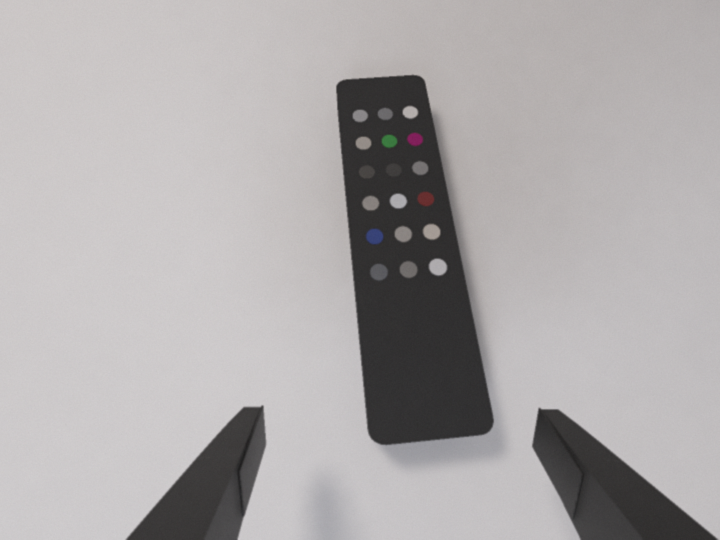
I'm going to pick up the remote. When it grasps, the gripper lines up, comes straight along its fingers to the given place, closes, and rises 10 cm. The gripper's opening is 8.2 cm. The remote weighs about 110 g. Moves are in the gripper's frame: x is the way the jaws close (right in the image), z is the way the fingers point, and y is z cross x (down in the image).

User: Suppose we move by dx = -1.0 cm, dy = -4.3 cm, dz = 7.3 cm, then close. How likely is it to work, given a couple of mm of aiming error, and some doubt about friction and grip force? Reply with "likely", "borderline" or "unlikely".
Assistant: likely

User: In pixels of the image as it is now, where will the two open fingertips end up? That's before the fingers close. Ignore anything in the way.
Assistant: [274, 232] and [459, 234]
